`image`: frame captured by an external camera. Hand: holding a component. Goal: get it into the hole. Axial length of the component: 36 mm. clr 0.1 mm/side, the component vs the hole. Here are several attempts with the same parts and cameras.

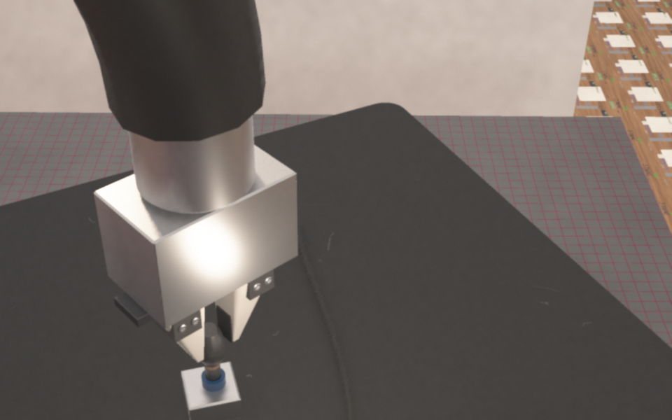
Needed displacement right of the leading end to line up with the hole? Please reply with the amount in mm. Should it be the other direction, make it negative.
0

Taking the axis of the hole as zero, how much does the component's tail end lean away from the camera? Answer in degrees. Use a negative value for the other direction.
0

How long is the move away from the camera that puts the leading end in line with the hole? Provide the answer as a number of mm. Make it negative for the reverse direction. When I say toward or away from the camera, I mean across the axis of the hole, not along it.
0

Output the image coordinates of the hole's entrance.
[213, 375]

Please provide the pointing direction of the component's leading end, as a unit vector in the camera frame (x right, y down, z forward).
[-0.01, 0.80, 0.60]

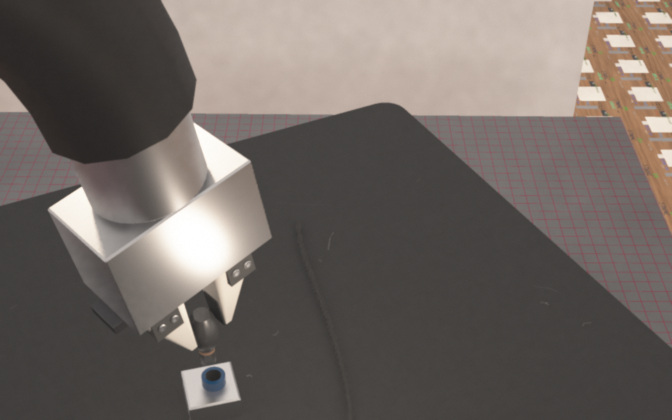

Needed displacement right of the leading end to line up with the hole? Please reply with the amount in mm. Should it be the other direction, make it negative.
2

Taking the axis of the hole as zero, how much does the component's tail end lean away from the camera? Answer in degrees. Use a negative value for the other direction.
1

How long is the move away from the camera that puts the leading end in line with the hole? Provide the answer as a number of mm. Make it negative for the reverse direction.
-3

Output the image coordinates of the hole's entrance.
[213, 375]

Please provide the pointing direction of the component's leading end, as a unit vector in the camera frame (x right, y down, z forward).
[0.03, 0.80, 0.59]
